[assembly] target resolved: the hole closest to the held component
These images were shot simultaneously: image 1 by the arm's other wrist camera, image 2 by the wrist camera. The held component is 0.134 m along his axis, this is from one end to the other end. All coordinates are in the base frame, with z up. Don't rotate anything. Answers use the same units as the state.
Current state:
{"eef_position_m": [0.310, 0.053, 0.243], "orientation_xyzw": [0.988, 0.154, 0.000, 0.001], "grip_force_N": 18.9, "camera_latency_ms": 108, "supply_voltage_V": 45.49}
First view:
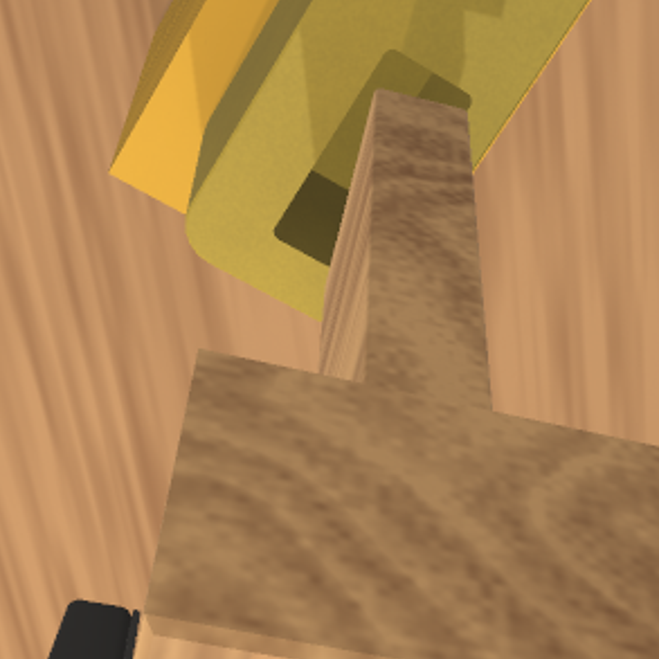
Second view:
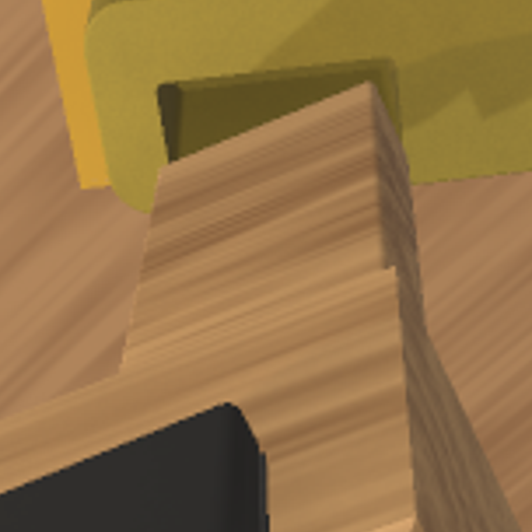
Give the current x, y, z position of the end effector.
[0.310, 0.053, 0.243]

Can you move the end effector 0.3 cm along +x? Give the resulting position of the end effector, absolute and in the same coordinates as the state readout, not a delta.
[0.313, 0.053, 0.243]
